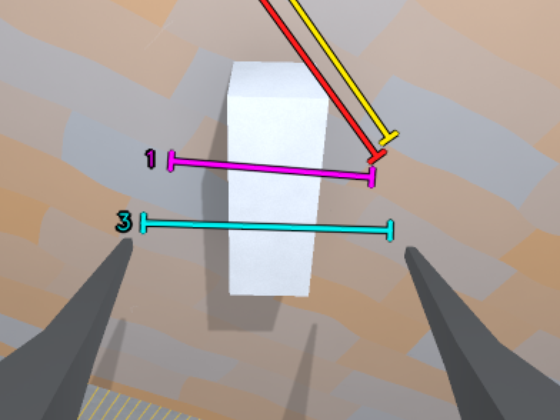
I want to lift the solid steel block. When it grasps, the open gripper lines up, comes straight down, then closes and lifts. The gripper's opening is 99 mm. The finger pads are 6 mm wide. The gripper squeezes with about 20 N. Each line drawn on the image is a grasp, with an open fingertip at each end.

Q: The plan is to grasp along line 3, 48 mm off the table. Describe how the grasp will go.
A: The fingers miss it, and close on air.
